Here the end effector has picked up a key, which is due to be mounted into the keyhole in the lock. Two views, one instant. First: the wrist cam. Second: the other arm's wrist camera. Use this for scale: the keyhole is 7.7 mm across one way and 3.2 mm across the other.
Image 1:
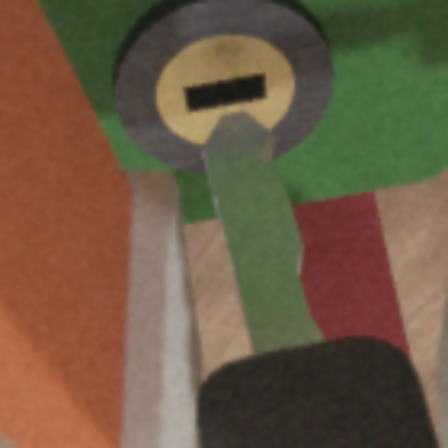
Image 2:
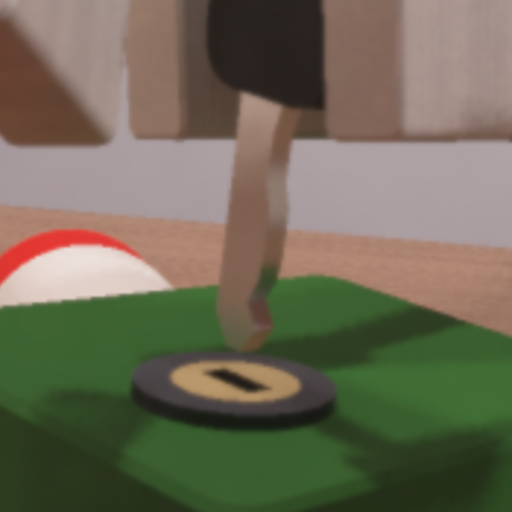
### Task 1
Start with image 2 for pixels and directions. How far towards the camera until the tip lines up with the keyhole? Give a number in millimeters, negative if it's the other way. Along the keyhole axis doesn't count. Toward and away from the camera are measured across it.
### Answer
-0.1

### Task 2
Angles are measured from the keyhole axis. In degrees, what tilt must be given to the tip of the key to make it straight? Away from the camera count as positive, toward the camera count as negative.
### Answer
-3°

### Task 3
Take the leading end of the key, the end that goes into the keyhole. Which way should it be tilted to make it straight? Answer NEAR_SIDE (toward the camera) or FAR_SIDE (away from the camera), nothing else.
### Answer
NEAR_SIDE

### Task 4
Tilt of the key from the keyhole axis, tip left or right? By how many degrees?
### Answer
1° left

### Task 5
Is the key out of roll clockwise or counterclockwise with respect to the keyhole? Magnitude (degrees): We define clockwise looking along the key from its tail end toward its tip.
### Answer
3° clockwise

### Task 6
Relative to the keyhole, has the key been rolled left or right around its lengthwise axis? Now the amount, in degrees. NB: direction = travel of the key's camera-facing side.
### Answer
3° left

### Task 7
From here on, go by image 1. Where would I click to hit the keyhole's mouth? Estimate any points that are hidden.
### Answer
(225, 92)

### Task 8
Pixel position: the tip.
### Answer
(233, 122)

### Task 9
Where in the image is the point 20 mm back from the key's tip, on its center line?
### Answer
(280, 303)

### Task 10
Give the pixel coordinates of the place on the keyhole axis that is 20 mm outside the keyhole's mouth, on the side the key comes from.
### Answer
(259, 270)

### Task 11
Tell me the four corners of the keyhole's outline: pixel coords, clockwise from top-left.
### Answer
(182, 86), (264, 71), (267, 98), (187, 113)

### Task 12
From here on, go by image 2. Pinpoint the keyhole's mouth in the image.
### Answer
(236, 380)

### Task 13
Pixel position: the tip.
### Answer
(242, 347)

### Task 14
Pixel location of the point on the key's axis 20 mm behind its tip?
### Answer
(266, 156)

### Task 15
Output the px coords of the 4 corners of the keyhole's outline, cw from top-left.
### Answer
(200, 372), (224, 368), (273, 389), (248, 393)

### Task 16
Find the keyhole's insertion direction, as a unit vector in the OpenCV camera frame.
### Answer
[-0.14, 0.96, 0.22]

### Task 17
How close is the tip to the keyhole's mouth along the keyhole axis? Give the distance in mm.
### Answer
3.7 mm

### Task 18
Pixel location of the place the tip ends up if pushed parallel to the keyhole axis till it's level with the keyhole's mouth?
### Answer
(239, 381)

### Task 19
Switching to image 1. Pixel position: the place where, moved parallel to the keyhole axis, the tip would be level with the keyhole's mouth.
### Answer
(228, 90)

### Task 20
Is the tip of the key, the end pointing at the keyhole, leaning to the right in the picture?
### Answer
No

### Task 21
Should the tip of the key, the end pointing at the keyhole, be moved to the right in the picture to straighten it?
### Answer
Yes
